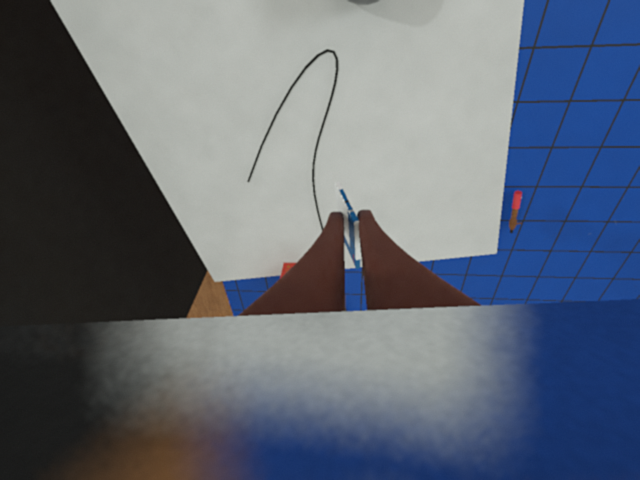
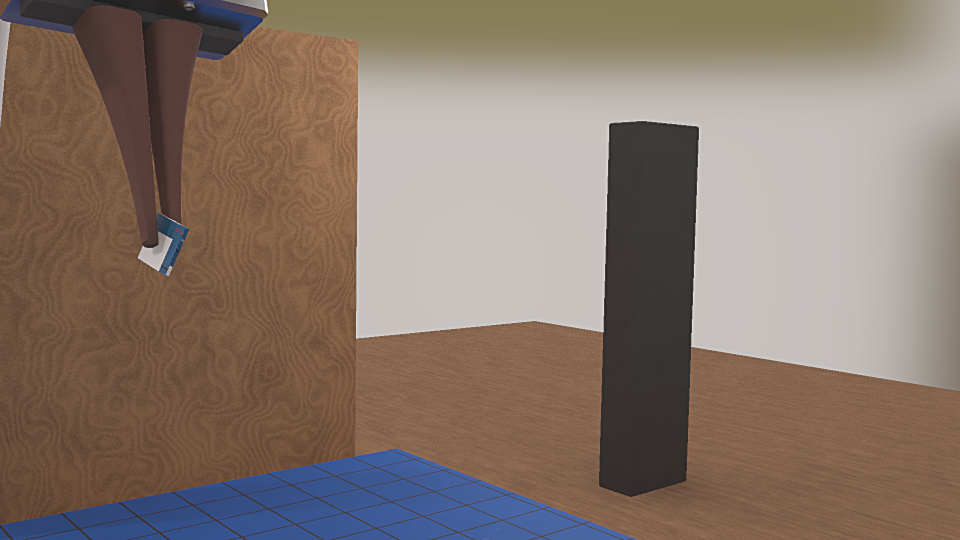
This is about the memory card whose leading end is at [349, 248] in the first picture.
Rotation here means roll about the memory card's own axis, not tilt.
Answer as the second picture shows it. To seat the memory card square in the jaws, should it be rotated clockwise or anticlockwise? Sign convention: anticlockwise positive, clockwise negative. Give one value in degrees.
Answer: +17

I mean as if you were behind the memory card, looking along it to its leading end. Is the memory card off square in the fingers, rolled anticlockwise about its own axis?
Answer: Yes
